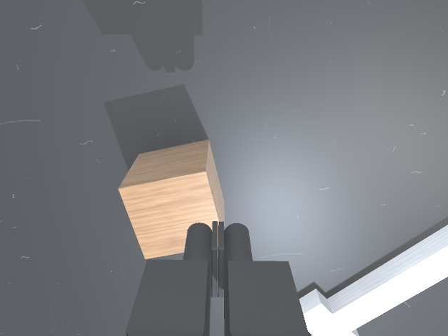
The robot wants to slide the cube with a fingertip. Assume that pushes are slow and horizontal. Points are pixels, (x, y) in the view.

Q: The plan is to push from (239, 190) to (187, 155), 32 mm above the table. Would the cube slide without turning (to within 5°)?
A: No

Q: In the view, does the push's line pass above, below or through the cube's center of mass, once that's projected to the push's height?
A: Above it

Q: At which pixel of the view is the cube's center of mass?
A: (178, 196)
